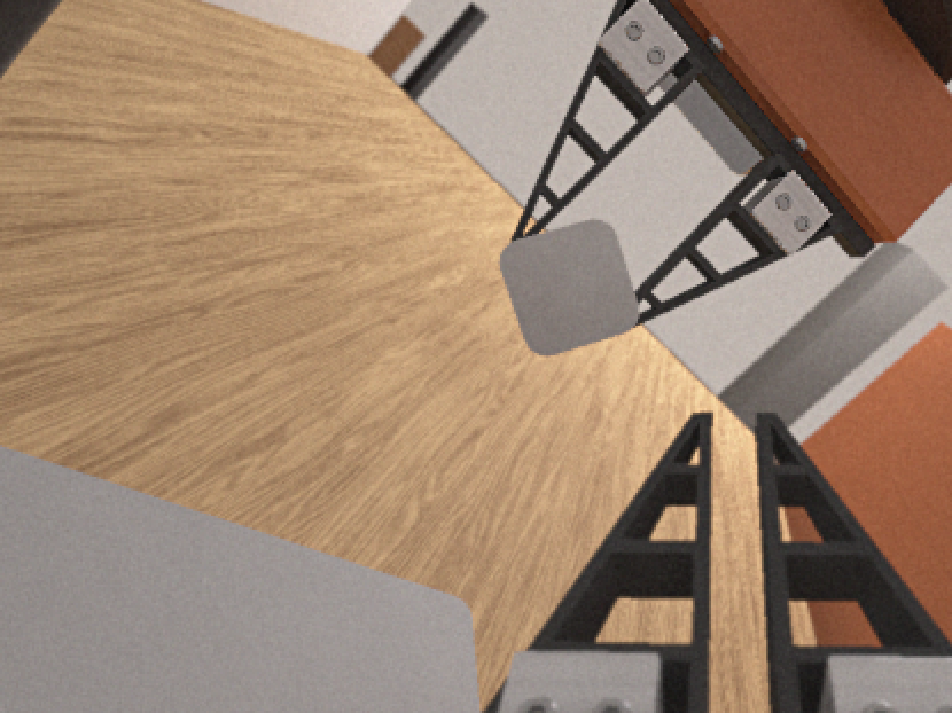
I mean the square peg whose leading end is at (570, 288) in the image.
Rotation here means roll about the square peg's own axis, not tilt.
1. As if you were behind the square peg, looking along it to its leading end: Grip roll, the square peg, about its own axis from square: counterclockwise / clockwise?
Counterclockwise
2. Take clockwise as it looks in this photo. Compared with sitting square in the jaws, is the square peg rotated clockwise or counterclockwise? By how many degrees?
28° clockwise
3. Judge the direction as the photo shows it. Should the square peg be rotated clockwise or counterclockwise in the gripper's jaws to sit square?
Counterclockwise
